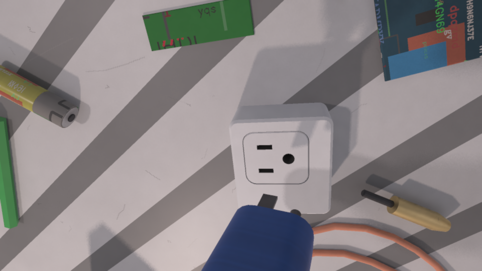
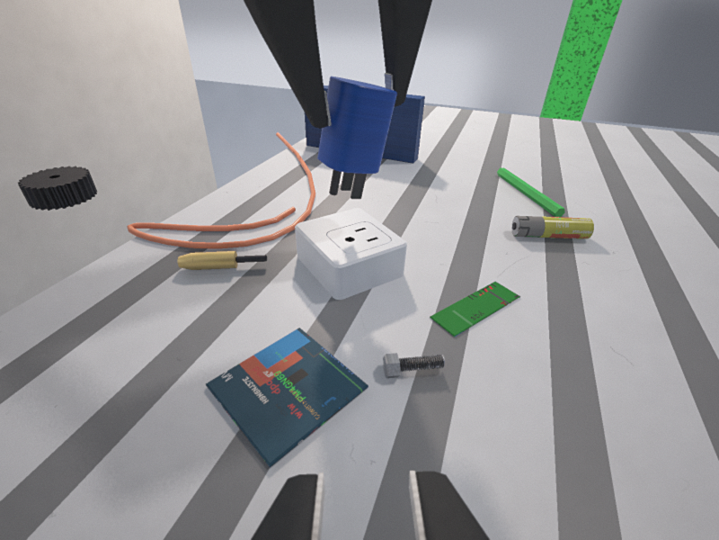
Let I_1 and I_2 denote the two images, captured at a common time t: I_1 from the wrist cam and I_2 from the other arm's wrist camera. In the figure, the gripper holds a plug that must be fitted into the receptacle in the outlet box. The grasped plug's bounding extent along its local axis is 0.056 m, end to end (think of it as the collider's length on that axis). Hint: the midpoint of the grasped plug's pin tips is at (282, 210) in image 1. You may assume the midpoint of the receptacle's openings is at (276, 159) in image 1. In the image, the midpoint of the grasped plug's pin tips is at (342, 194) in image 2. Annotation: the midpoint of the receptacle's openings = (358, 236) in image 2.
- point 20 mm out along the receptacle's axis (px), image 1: (274, 182)
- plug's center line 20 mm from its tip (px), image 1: (269, 243)
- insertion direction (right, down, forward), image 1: [0.14, -0.40, 0.91]
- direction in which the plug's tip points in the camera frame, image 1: [0.35, -0.39, 0.86]
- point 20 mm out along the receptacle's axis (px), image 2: (359, 204)
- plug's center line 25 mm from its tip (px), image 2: (351, 149)
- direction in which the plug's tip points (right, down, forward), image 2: [-0.20, 0.85, 0.48]
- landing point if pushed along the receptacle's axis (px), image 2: (342, 227)
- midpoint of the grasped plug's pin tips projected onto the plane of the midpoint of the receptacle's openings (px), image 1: (282, 183)
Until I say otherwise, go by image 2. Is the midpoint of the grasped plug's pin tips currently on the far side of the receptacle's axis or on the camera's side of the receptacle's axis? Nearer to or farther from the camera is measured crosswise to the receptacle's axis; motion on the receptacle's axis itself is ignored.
far side
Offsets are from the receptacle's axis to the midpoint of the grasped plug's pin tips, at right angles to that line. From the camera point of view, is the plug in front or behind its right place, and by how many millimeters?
Behind, 10.3 mm
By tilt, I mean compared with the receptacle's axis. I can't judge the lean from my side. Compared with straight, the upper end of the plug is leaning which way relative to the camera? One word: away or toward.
away
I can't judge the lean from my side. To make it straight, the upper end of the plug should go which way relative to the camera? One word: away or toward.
toward
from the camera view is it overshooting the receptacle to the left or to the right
to the left
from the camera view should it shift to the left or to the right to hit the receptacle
to the right
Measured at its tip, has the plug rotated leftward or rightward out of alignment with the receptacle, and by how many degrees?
Leftward, 11°
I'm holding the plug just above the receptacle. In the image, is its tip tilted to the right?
No
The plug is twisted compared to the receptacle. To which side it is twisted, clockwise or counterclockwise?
Clockwise
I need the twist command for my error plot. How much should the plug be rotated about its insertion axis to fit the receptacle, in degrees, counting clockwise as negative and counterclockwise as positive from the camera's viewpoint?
4°
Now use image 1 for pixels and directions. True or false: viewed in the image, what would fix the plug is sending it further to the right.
False
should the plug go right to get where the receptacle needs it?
no
